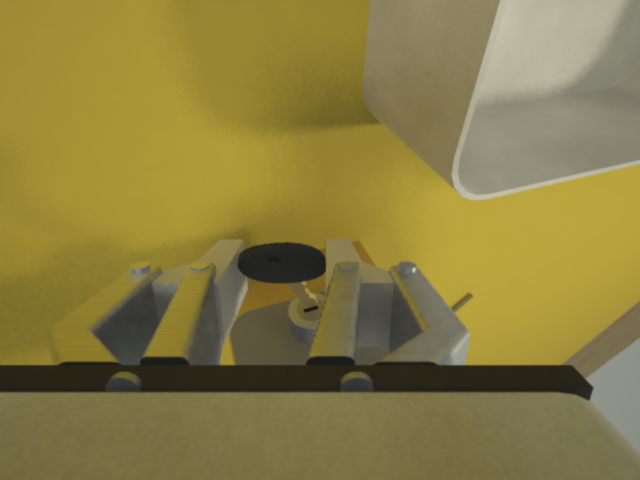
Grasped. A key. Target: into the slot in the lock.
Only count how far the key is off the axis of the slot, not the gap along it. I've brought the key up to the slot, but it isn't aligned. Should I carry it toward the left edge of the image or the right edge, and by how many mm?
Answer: The left edge, 1.0 mm
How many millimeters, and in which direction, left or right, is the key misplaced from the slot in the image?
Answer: 1.0 mm, right
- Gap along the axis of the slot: 1.7 mm
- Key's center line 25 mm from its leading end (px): [299, 285]
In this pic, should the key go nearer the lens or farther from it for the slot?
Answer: Nearer
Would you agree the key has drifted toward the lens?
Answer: No
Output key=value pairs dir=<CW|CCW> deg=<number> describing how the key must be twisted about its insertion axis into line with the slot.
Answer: dir=CCW deg=20
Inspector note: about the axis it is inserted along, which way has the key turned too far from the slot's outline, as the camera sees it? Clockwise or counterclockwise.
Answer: clockwise
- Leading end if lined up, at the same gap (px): [311, 306]
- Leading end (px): [313, 304]
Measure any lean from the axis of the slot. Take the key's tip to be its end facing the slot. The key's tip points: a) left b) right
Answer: b
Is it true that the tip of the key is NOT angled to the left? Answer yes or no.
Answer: yes
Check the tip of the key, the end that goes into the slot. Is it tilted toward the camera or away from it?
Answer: Away from it
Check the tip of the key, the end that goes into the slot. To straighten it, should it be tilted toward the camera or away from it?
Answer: Toward the camera
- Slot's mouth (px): [311, 309]
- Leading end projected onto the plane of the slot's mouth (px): [313, 306]
